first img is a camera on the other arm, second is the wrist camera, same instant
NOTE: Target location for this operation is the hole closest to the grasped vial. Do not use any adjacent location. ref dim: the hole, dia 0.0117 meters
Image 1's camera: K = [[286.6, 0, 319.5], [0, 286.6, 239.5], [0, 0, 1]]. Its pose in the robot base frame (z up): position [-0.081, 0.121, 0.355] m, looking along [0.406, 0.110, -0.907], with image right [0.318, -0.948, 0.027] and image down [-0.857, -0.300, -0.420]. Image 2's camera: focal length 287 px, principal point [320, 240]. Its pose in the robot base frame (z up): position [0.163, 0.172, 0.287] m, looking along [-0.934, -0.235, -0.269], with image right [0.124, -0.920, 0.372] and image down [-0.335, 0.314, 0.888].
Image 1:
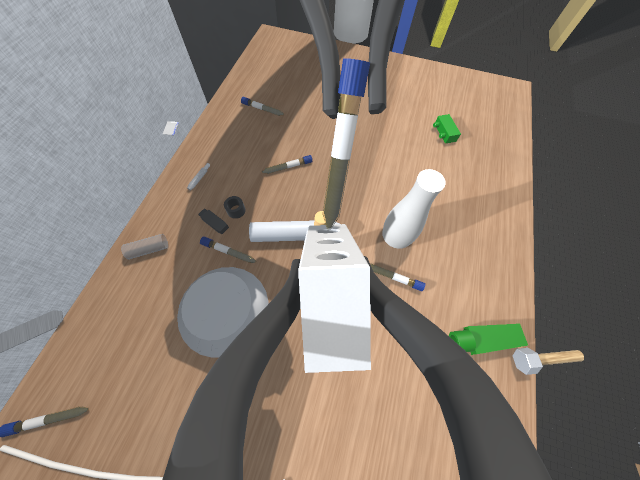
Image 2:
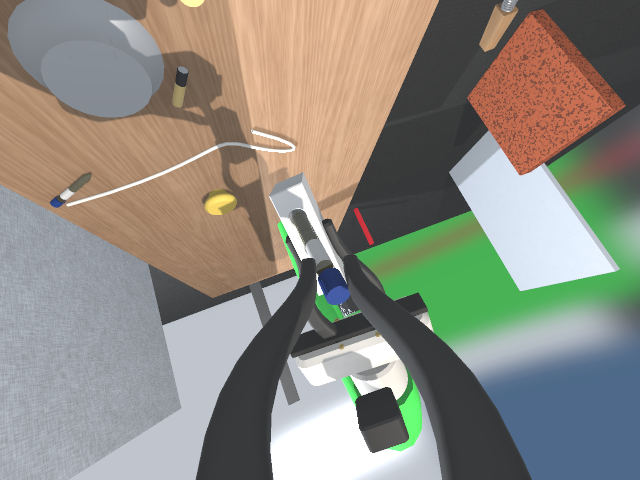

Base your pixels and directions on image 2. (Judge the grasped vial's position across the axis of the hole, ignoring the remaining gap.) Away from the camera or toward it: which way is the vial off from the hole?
toward

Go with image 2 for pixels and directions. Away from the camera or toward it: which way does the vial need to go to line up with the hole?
away

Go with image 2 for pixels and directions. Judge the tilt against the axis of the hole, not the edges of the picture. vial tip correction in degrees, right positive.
17

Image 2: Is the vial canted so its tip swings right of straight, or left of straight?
Left

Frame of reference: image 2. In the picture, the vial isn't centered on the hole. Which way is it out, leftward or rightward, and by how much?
Leftward, 1.0 mm

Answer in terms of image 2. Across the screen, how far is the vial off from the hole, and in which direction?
1.0 mm to the left

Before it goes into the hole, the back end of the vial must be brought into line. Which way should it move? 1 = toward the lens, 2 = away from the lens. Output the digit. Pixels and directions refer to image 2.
1

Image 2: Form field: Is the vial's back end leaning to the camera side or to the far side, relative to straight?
The back end leans 8° to the far side.
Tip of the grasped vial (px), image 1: [328, 228]
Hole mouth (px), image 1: [327, 230]
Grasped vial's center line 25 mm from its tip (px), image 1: [336, 185]
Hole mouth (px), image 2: [298, 217]
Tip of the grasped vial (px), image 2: [297, 213]
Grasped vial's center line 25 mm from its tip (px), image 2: [307, 232]
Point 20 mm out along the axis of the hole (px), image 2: [296, 227]
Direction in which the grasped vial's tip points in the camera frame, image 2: [-0.29, -0.53, 0.79]
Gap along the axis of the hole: 0.5 mm
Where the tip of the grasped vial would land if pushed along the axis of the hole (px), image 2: [297, 213]
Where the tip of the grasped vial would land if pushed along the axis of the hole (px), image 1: [328, 229]

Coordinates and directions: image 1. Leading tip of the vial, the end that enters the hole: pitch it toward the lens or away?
Toward the lens

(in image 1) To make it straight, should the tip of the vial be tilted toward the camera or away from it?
The tip should be tilted 16° toward the camera.
